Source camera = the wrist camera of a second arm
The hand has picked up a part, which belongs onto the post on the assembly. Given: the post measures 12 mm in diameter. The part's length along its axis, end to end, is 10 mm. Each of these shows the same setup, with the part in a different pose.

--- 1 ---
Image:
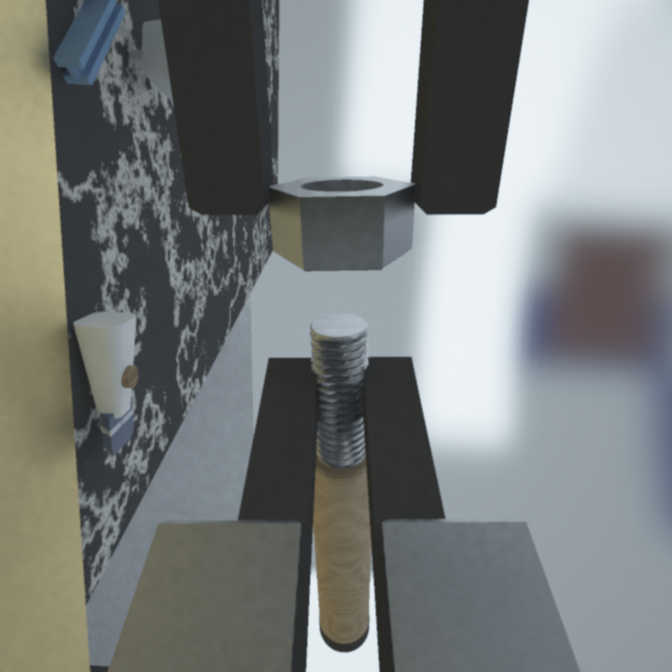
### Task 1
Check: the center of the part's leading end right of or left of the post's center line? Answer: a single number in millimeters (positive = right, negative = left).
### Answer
0.8

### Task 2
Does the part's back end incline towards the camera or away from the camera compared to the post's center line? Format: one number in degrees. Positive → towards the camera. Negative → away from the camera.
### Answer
0

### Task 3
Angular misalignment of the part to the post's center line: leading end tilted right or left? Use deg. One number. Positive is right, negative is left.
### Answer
0

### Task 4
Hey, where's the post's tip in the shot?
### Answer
[338, 324]

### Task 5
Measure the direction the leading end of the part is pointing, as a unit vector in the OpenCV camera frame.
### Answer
[0.02, 0.89, 0.46]

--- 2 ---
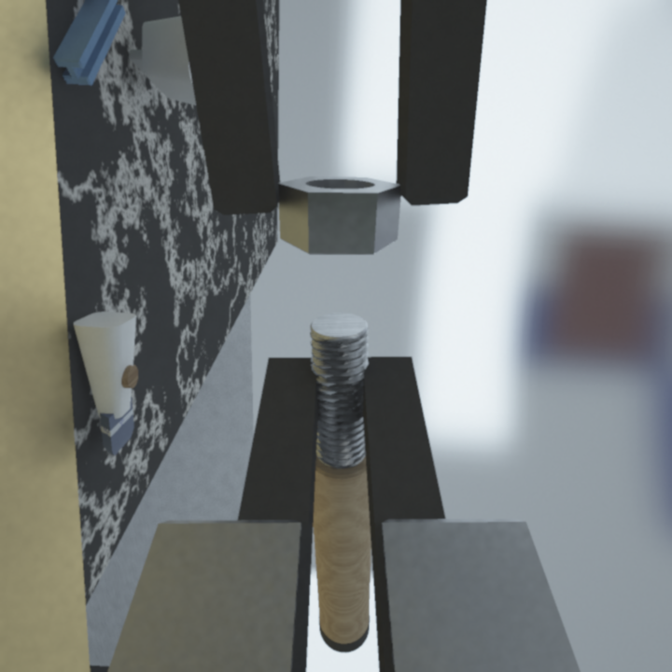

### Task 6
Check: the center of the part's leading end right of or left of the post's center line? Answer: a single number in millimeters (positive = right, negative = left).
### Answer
0.3

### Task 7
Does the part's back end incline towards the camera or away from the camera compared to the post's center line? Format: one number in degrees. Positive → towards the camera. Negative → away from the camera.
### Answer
0

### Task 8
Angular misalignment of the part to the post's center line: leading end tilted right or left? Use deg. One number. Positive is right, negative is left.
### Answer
-2

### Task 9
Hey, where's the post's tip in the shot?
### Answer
[338, 324]

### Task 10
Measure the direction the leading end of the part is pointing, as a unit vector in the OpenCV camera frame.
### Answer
[-0.02, 0.89, 0.46]

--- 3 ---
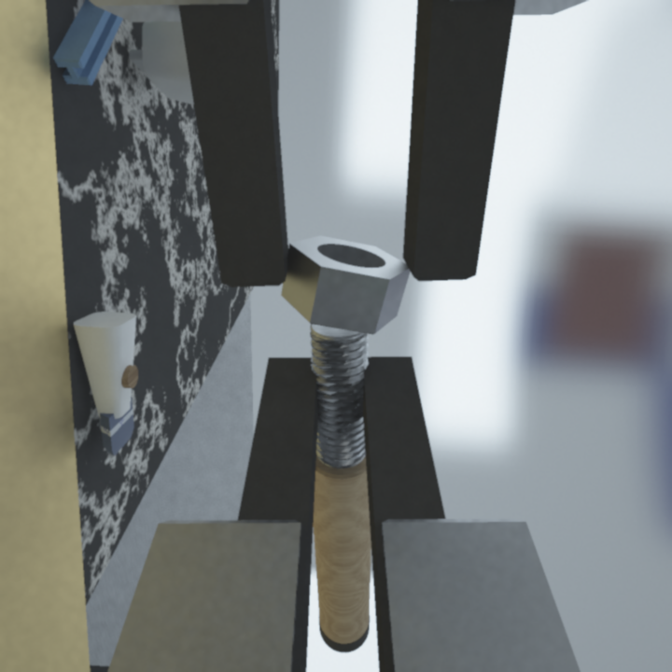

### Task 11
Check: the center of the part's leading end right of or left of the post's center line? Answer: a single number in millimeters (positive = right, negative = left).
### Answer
0.2

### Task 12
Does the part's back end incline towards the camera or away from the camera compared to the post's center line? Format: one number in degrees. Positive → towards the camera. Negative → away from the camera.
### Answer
-1

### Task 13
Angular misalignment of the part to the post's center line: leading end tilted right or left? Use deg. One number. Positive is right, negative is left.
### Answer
-13

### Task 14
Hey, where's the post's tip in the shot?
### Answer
[338, 324]

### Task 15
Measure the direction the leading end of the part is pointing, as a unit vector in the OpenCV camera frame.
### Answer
[-0.21, 0.87, 0.44]

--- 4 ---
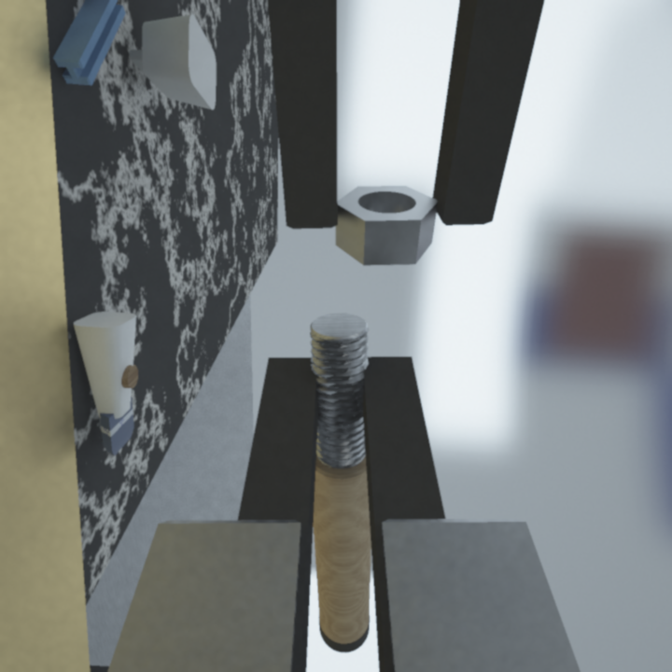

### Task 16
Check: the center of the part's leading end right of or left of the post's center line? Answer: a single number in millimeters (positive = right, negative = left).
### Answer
9.4

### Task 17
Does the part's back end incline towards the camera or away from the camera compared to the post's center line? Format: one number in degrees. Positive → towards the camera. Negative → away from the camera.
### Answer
11

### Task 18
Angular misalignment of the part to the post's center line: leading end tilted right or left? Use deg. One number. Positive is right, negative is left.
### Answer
-1

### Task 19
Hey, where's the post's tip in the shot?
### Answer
[338, 324]

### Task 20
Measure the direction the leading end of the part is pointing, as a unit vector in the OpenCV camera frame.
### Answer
[0.01, 0.78, 0.63]

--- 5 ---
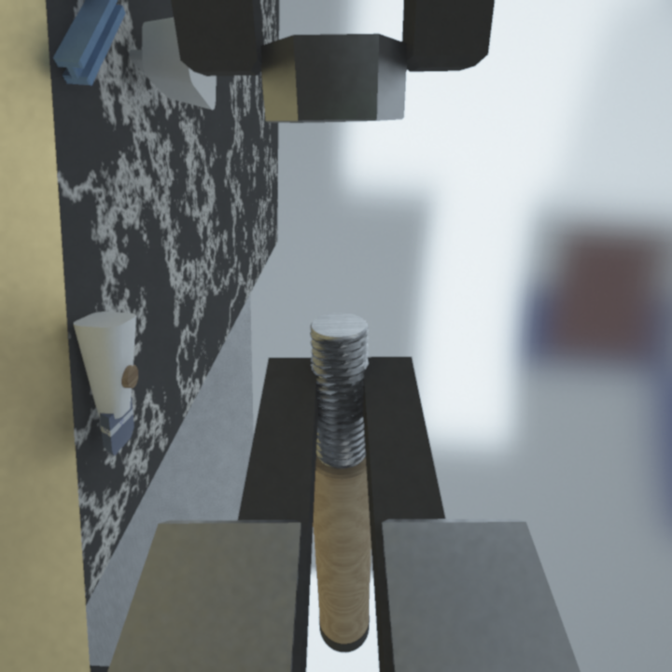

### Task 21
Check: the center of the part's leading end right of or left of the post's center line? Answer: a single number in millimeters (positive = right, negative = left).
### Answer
0.0

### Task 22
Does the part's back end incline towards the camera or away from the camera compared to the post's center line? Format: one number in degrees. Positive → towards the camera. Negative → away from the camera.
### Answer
0

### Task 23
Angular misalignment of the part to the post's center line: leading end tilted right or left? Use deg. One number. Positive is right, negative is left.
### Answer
0

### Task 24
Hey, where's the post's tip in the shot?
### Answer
[338, 324]

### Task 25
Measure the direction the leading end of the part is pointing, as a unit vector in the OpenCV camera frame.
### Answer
[0.02, 0.89, 0.46]

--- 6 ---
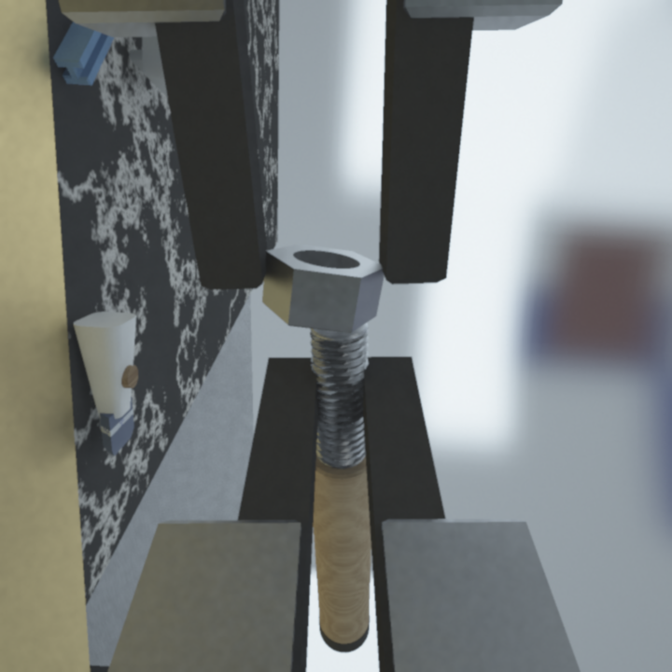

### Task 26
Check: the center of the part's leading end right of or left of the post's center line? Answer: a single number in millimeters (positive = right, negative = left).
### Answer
-3.7

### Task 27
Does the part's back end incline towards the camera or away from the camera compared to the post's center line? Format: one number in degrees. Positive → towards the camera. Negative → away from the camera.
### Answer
-4

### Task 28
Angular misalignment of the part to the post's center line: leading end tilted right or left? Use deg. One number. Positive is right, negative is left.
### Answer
-9

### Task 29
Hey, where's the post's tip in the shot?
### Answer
[338, 324]

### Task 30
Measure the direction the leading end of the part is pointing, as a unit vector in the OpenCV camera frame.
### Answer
[-0.14, 0.91, 0.40]

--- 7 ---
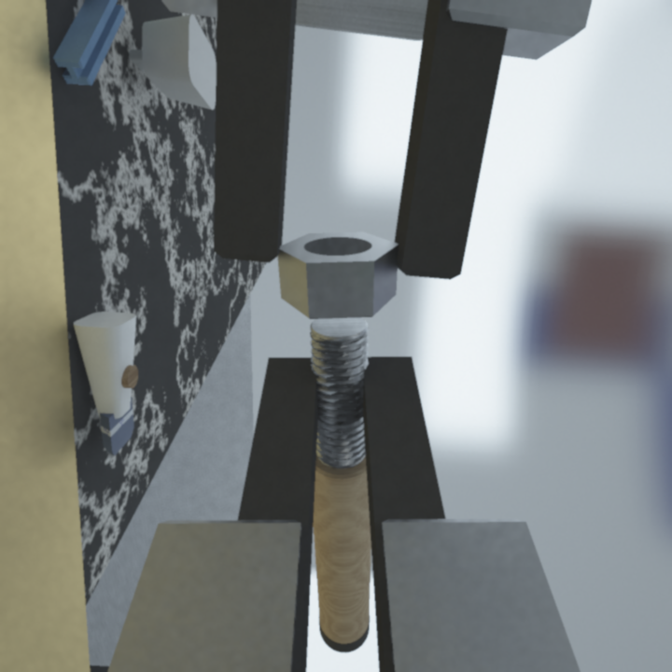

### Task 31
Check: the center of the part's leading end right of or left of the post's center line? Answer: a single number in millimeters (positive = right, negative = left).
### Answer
0.1

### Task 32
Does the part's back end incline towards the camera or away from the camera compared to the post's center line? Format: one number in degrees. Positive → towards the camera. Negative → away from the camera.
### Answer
0

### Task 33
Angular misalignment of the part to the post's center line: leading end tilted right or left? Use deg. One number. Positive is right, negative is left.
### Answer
0

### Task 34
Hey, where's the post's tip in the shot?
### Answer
[338, 324]

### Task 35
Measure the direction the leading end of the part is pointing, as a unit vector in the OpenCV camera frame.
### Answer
[0.02, 0.89, 0.46]

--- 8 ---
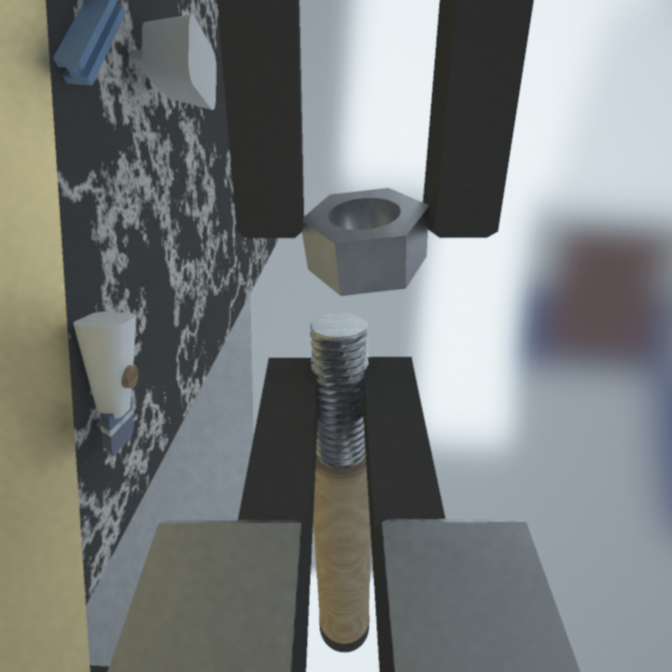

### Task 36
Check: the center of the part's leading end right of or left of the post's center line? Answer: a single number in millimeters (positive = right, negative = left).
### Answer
5.5

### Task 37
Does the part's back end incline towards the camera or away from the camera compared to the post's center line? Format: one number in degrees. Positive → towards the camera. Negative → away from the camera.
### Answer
13

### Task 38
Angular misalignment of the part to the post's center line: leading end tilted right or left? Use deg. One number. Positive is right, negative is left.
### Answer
4

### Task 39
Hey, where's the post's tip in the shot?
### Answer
[338, 324]

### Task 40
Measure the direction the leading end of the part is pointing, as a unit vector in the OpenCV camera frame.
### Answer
[0.10, 0.76, 0.65]
